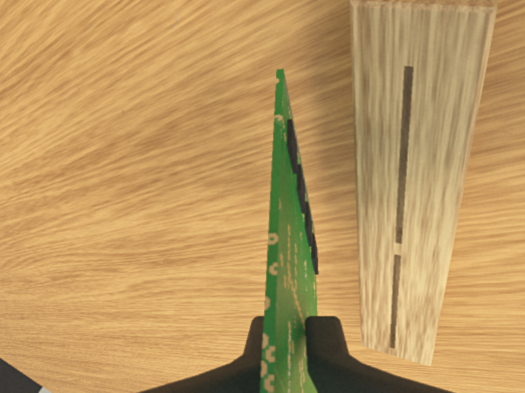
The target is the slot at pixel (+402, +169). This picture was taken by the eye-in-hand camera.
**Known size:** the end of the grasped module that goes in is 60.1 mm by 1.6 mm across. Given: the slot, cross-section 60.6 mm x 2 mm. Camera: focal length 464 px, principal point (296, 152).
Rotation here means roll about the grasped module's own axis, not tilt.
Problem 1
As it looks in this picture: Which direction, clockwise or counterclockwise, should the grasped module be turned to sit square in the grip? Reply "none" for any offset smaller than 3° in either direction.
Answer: Clockwise
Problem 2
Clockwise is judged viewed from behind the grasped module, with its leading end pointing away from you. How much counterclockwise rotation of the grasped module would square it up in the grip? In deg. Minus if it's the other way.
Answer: -8.0
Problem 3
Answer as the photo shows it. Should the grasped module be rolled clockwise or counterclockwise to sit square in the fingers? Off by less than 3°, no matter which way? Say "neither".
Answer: Clockwise
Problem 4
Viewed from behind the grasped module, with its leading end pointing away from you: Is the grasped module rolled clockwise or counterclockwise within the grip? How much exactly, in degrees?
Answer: 8.0° counterclockwise
